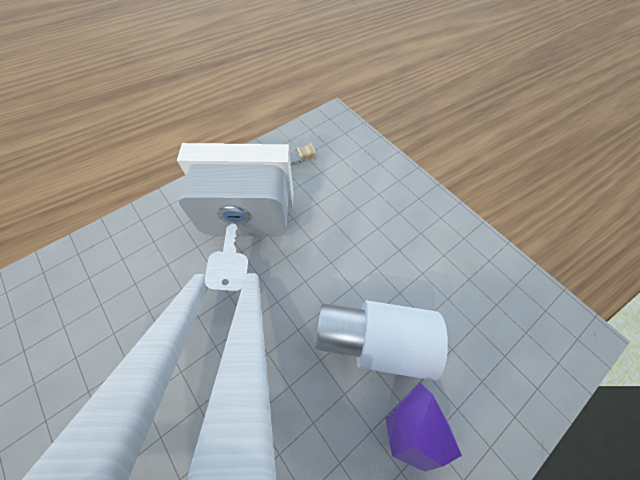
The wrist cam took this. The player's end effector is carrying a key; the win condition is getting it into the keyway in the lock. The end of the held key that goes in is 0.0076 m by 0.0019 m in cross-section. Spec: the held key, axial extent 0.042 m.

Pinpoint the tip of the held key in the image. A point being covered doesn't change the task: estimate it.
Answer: (233,224)

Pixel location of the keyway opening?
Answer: (233,216)

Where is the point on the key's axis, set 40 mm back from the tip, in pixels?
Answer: (224,287)

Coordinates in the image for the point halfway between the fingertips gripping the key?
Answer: (227,279)

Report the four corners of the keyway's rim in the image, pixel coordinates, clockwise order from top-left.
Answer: (227,215), (239,215), (240,217), (228,217)

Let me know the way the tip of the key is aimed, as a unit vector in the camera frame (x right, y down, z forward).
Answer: [0.02, -0.93, 0.38]

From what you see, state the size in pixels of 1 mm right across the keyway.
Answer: 1.7

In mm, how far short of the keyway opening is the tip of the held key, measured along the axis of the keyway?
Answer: 4.5 mm

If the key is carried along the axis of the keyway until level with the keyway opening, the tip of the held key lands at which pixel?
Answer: (234,218)

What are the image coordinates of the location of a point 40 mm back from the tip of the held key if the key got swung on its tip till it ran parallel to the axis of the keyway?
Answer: (224,285)

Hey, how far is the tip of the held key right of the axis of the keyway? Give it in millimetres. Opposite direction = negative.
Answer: 0.6

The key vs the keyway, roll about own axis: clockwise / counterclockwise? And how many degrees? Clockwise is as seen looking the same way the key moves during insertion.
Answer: Can't tell exactly from this view: probably between 37.0 degrees clockwise and 0.0 degrees. I'd look again from closer, or from another side.

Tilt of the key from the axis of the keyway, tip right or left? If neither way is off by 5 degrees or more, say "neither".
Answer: neither

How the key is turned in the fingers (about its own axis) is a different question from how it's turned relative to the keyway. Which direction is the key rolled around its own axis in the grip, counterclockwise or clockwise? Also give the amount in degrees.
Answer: Hard to tell from this view: probably between 40.0 degrees clockwise and 3.0 degrees clockwise. A closer look or another angle would help.

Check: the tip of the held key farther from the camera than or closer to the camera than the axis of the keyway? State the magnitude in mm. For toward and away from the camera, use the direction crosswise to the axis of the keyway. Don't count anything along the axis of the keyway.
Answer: farther, 1.9 mm

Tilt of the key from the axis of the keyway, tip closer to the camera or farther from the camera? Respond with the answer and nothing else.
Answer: closer
